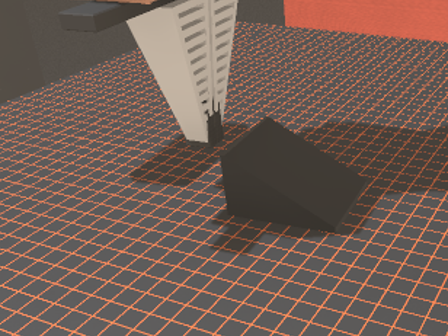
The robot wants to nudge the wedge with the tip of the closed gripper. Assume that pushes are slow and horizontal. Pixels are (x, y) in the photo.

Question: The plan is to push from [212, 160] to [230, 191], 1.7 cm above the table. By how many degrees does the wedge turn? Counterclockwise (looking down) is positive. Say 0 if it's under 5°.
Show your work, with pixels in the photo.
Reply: In the photo, it goes mostly down.
The center of mass is at [284, 178]. Projected to the push's height, it's at [283, 166].
The push's line passes left of the center of mass.
Pushing down, left of the center of mass, turns it counterclockwise.
Answer: 22
